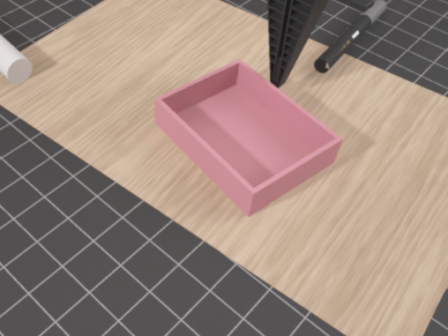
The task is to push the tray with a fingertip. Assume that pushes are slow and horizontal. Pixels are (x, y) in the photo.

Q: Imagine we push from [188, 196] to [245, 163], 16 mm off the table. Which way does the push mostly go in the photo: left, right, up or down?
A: right

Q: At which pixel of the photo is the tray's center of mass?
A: [242, 134]

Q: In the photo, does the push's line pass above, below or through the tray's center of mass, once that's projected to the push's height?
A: Below it

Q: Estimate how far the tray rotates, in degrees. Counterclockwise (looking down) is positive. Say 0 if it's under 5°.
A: 15
